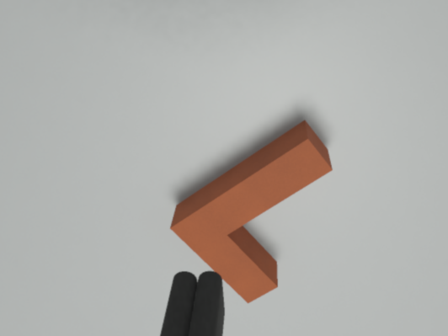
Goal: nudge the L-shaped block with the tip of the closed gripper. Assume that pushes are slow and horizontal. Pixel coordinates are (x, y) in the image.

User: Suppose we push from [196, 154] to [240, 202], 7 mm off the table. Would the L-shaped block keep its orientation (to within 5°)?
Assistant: Yes.
